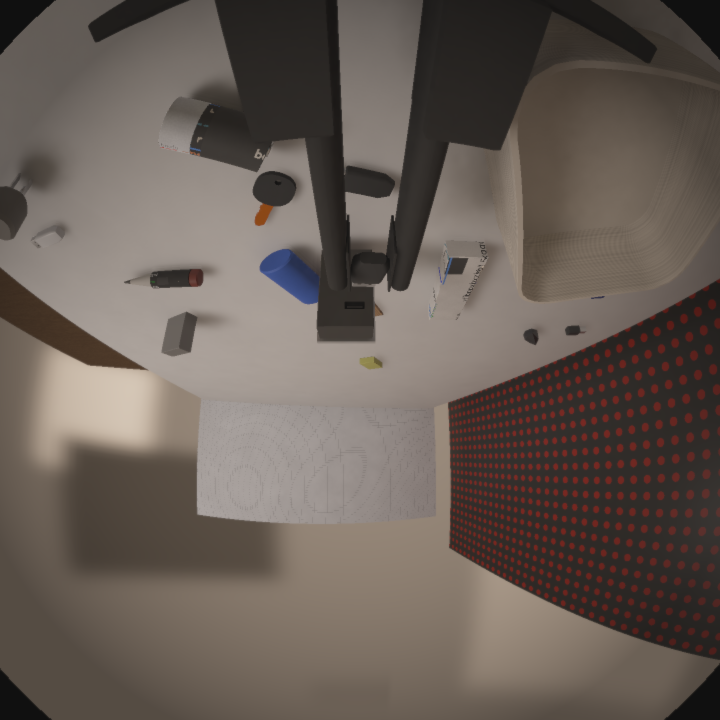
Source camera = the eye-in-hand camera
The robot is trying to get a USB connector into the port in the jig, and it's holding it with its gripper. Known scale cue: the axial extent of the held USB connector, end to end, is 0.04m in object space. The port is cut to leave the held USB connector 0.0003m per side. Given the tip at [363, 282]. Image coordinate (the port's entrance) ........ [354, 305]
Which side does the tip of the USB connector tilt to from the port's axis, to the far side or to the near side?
Far side
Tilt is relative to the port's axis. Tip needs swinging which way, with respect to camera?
Toward the camera.
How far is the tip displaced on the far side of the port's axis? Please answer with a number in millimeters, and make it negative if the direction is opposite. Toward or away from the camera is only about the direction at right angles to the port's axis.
+0.4
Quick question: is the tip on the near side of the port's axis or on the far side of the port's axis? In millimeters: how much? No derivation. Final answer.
0.4 mm to the far side
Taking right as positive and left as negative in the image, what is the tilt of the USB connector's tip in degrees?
-5°
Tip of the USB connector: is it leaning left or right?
Left.
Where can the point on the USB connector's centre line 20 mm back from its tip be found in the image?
[367, 271]
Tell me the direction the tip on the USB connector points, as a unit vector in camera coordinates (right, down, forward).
[-0.08, -0.01, 1.00]
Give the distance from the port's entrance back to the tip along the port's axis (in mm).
25.3
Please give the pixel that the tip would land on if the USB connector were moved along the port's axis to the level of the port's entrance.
[362, 304]
